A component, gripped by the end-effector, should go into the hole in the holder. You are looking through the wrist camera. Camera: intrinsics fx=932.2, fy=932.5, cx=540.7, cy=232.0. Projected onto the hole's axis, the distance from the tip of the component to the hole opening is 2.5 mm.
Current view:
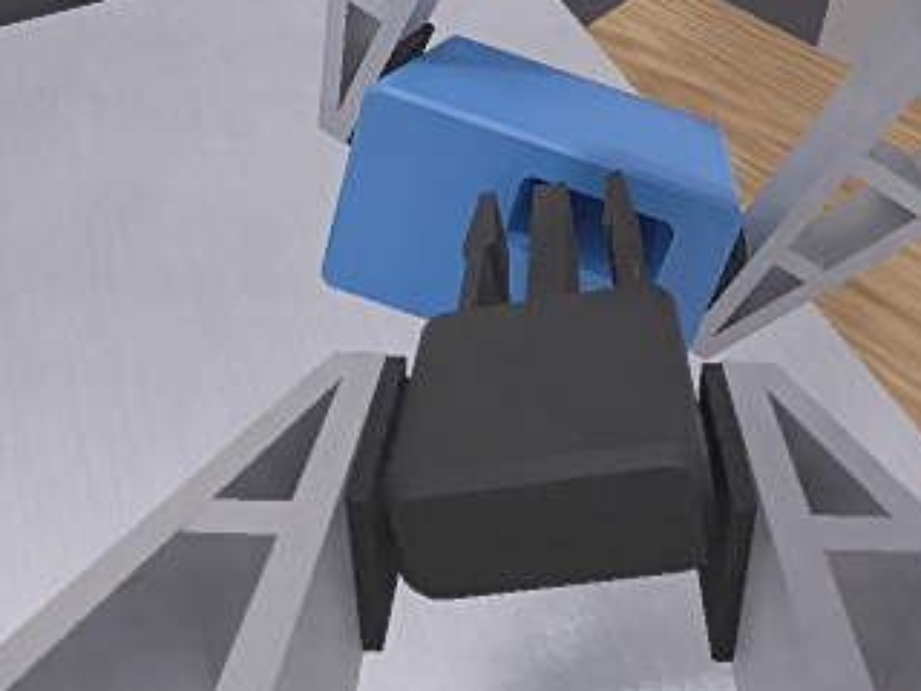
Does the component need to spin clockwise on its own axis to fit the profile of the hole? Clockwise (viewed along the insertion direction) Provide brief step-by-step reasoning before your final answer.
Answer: Across its tip, its midline runs from (486, 225) to (627, 202)
Matched to the hole, that would run from (487, 194) to (624, 233)
So it's rolled about 28° anticlockwise
Answer: yes
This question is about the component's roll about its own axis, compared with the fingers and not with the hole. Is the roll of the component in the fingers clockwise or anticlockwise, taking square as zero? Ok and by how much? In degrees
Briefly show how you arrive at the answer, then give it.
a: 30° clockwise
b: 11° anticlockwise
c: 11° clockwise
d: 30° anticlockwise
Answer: Across its tip, its midline runs from (486, 225) to (627, 202)
Square in the fingers, that would run from (485, 212) to (628, 215)
So it's rolled about 11° anticlockwise
Answer: b
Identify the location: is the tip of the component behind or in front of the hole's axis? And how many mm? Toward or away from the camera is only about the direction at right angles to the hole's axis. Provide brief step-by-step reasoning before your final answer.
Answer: Tip at (556, 214), hole at (588, 233)
Gap along the axis ≈ 2.5 mm
Pushed straight in, it lands at (559, 206)
Its miss has a component of 17.7 px toward the viewer
Scale that way ≈ 8.66 px/mm
Offset = 17.7 / 8.66 = 2.0 mm
Answer: 2.0 mm in front
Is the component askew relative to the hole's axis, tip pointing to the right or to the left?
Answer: left
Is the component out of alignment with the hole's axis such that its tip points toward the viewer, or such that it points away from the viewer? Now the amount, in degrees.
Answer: 5° toward
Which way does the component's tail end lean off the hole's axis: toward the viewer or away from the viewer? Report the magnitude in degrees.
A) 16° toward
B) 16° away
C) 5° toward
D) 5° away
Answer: D
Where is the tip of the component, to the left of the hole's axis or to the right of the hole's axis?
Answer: left
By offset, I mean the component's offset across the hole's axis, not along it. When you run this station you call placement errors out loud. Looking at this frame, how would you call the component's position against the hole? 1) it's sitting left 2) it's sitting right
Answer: 1
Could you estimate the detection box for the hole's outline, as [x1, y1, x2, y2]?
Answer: [501, 173, 677, 292]
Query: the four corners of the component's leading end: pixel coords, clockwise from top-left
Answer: (479, 193), (622, 169), (632, 234), (494, 256)
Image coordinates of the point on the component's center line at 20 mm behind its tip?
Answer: (554, 313)
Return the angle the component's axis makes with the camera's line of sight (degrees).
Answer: 26
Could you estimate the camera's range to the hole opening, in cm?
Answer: 10.2 cm
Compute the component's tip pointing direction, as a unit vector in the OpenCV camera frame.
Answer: [0.02, -0.45, 0.89]
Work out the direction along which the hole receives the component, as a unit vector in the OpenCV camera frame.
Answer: [0.13, -0.33, 0.93]
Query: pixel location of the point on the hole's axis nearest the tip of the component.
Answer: (586, 241)
